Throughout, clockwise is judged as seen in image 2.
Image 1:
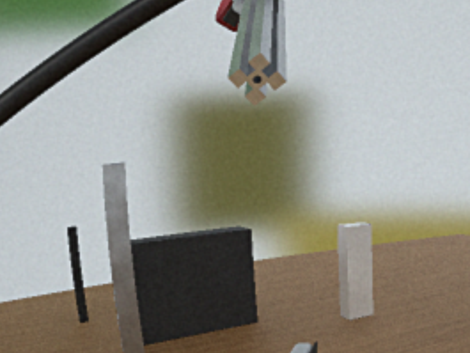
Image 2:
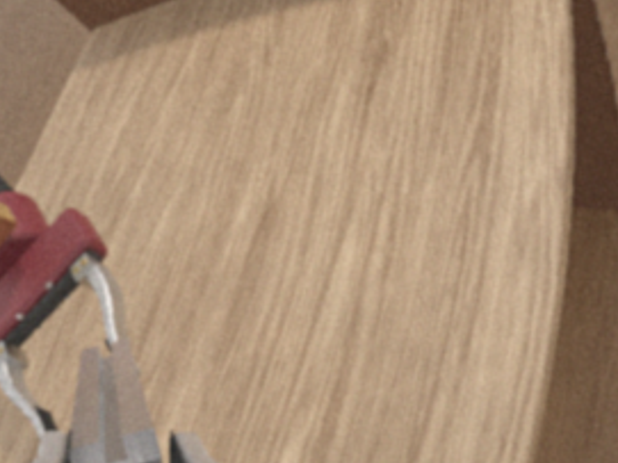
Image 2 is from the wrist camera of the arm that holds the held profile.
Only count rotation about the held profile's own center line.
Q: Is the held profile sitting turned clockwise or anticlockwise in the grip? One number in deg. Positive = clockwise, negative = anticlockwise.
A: -16
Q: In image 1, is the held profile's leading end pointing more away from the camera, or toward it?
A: Toward
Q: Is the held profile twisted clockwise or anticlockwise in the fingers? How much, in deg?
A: Anticlockwise, 16°
